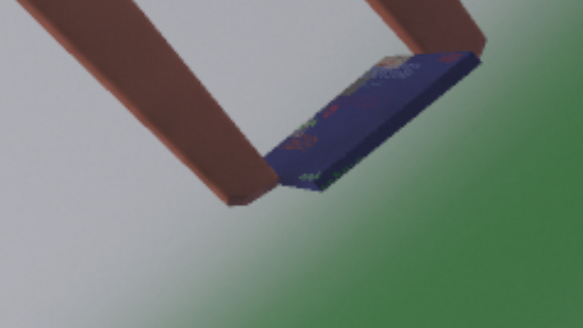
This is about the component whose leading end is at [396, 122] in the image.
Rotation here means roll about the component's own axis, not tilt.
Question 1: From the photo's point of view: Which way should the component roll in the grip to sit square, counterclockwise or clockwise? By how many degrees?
clockwise, 9°

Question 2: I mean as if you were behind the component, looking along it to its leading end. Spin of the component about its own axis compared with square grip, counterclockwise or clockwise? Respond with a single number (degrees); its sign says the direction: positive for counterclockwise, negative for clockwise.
-9

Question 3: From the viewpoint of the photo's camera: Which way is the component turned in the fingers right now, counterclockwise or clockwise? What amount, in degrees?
counterclockwise, 9°
